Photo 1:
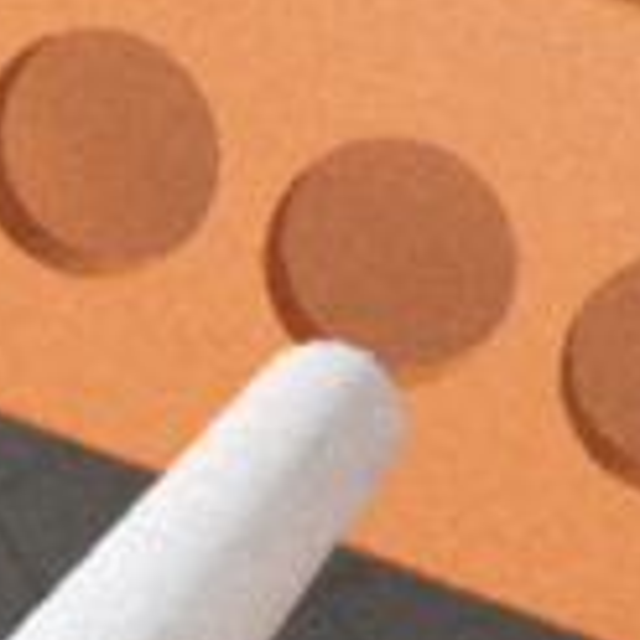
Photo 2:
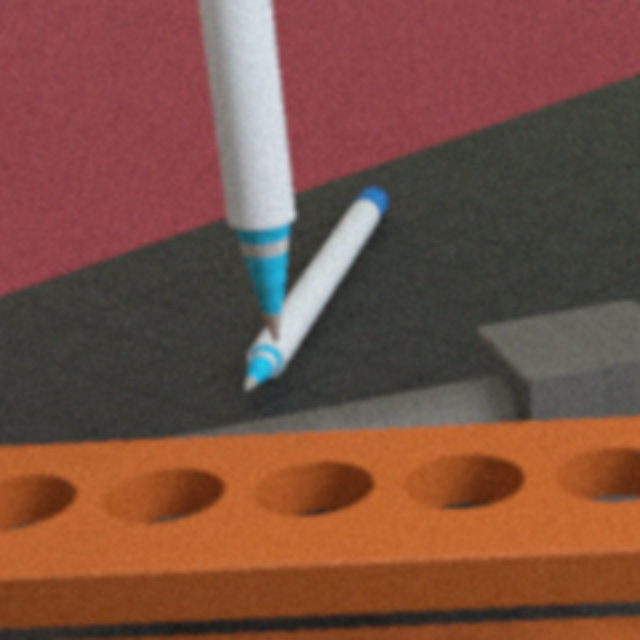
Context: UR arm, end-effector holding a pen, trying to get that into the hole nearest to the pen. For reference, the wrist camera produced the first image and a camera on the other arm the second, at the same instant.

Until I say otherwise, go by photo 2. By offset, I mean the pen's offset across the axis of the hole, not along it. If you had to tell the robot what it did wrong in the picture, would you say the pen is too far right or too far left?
I'd say it's too far left.

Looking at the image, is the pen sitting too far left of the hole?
Yes

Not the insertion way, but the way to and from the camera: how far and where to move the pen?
1.3 mm closer to the camera
